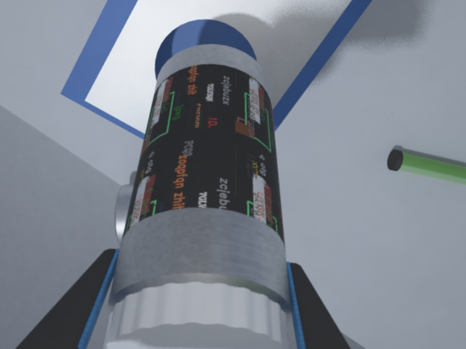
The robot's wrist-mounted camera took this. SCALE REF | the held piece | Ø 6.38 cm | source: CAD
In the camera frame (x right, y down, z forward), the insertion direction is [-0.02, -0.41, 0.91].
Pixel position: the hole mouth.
[206, 71]

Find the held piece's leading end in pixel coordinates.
[213, 91]

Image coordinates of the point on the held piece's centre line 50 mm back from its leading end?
[209, 155]

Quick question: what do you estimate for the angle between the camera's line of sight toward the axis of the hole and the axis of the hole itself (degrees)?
16°

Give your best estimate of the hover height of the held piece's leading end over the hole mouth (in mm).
40.4 mm

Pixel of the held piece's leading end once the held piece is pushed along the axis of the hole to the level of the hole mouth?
[216, 71]

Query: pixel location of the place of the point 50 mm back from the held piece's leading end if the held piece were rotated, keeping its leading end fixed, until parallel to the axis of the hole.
[208, 125]

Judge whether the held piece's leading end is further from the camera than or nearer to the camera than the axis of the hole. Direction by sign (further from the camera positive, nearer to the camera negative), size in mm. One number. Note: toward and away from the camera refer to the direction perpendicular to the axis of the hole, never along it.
-1.4

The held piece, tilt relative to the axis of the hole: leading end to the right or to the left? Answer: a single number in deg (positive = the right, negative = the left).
-4

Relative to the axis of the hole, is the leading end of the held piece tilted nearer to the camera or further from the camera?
Nearer

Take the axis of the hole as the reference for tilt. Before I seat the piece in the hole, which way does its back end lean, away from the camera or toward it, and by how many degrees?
Away from the camera, by 20 degrees.

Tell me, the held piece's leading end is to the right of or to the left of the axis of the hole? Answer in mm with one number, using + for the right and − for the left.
6.4

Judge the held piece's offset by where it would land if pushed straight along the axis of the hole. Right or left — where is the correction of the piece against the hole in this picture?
Left

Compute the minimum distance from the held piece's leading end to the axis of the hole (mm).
6.5 mm
